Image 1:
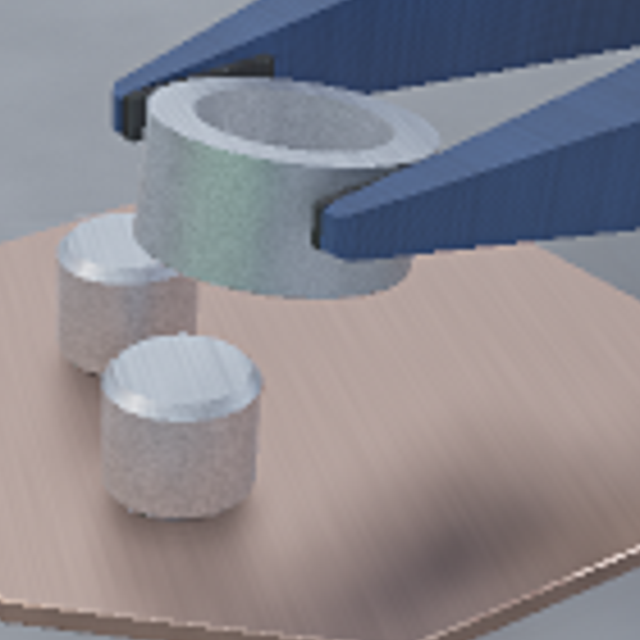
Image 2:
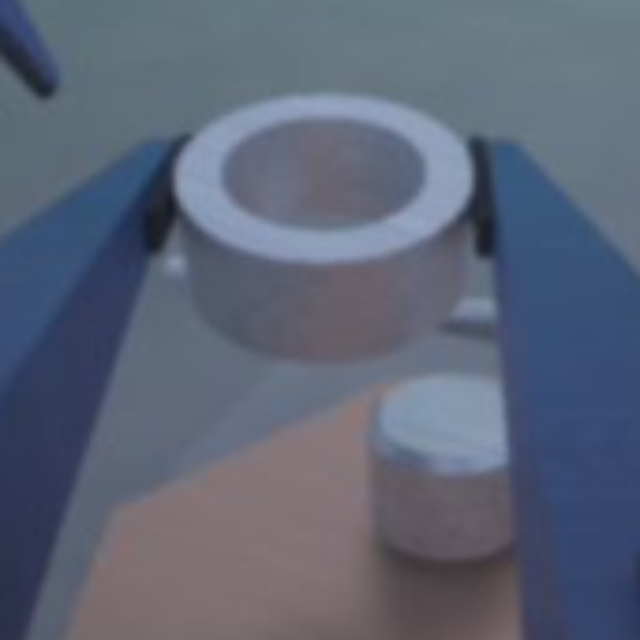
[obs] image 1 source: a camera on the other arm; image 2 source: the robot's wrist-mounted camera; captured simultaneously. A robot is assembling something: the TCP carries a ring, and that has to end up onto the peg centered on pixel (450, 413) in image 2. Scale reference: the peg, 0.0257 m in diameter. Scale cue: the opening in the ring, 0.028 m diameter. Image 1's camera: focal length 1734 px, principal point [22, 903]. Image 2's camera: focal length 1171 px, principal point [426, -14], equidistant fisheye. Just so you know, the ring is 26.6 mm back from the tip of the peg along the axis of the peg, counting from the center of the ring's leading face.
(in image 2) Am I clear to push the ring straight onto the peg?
No. Swing the ring's top 9° further from the camera, pivoting on its leading end. Move the ring 17.9 mm to the right and 0.8 mm further from the camera. Then push it straight on.
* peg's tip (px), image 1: [182, 368]
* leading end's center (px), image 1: [270, 247]
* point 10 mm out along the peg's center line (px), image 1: [184, 309]
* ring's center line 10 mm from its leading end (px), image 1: [283, 175]
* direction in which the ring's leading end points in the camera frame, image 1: [-0.09, 0.76, 0.64]
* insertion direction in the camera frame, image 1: [0.03, 0.69, 0.72]
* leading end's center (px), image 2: [326, 270]
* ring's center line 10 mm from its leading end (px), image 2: [324, 214]
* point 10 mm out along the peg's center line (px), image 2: [450, 360]
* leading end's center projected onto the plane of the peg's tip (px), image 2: [333, 418]
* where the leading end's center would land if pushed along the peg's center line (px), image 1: [258, 412]
